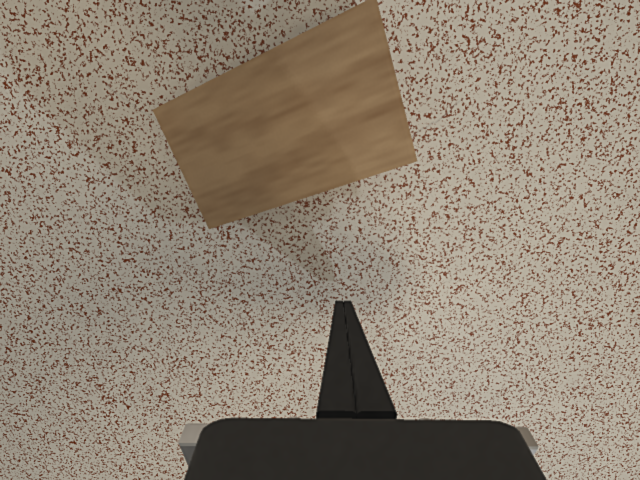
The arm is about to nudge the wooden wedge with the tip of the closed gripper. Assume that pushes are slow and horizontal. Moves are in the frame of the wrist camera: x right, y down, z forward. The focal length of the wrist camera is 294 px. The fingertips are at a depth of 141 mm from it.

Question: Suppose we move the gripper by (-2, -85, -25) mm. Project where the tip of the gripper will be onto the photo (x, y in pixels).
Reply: (342, 103)

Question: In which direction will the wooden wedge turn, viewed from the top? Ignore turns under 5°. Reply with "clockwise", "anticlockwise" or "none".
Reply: anticlockwise
